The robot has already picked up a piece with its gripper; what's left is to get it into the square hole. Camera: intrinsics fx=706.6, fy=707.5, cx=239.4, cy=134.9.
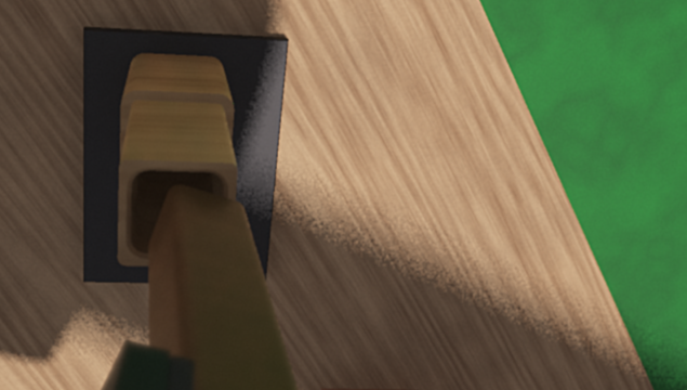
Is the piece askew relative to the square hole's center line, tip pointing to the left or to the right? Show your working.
Tip at [196, 228]
30 mm back along its center line: [212, 343]
If it were straight, that would be at [204, 343]
The difference has a component of 8.5 px to the right
At about 8.54 px/mm, that's 8.5 / 8.54 = 1.0 mm
Its tail end leans asin(1.0 / 30) = 2° that way, so its tip points to the left
Final answer: Left
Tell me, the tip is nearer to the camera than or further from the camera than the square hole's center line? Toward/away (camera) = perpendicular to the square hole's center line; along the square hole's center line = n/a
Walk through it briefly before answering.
Tip at [196, 228], square hole at [176, 215]
Gap along the axis ≈ 0.4 mm
Pushed straight in, it lands at [196, 227]
Its miss has a component of 12.9 px further from the camera
Scale that way ≈ 5.78 px/mm
Offset = 12.9 / 5.78 = 2.2 mm
Final answer: Further
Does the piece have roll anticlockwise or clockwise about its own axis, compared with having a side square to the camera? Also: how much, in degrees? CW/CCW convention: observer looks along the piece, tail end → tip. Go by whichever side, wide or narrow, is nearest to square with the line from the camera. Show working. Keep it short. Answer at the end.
Across its tip, its midline runs from [158, 217] to [233, 239]
Square to the camera, that would run from [156, 234] to [236, 222]
So it's rolled about 27° clockwise
Final answer: 27 degrees clockwise
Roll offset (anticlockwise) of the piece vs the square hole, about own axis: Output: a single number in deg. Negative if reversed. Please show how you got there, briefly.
Across its tip, its midline runs from [158, 217] to [233, 239]
Matched to the square hole, that would run from [156, 228] to [236, 228]
So it's rolled about 17° clockwise
Final answer: -17
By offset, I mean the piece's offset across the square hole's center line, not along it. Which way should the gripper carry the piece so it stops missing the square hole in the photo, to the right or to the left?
It should carry it to the left.
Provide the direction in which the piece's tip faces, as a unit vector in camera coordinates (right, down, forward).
[-0.12, -0.33, 0.94]
